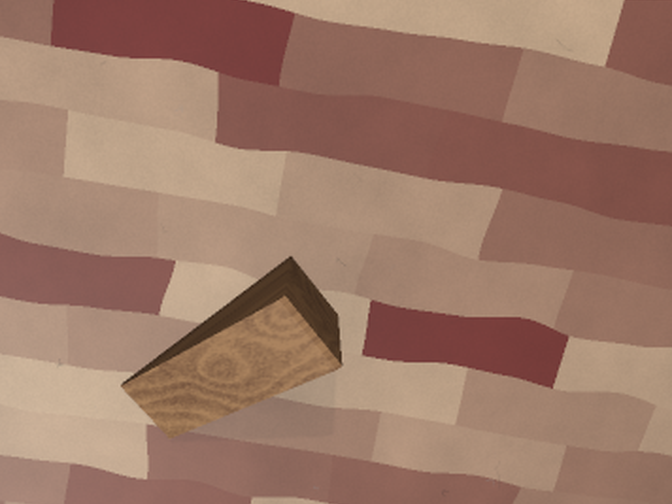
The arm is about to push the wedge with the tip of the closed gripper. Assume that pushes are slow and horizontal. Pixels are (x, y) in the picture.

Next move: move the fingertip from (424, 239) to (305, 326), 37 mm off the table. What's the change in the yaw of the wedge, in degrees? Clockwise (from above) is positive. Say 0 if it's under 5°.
0
